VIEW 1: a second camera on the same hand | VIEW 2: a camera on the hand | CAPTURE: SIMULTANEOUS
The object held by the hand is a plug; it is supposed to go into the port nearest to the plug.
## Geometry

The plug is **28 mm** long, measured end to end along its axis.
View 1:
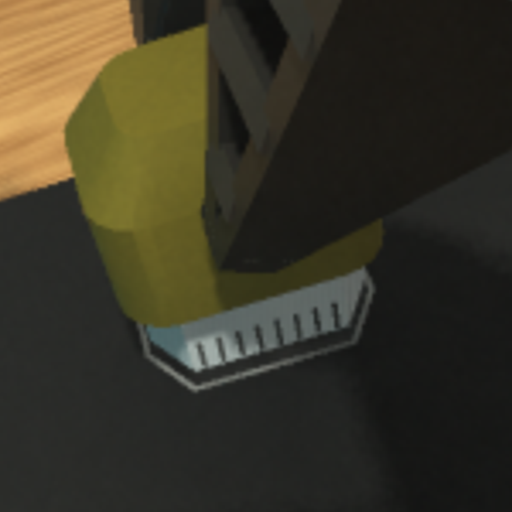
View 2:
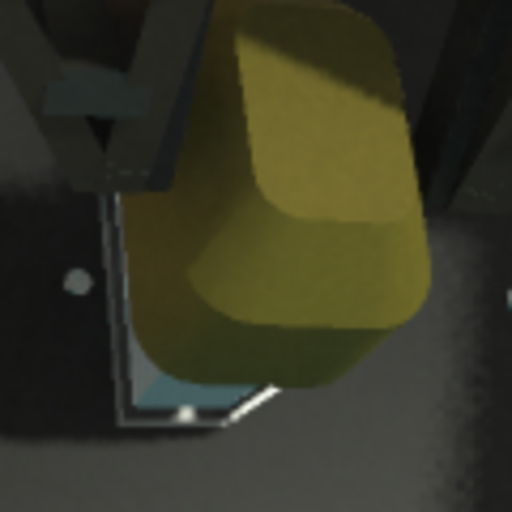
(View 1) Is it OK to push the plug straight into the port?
Yes. It's lined up and straight, so guide it straight in.
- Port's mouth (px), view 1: (257, 311)
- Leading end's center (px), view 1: (255, 300)
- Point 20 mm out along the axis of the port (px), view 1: (218, 158)
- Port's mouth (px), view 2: (192, 286)
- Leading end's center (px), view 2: (198, 277)
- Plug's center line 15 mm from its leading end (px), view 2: (260, 196)
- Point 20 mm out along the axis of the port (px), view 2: (273, 177)
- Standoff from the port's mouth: 2 mm
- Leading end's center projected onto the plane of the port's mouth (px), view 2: (192, 285)
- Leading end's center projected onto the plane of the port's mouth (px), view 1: (258, 311)
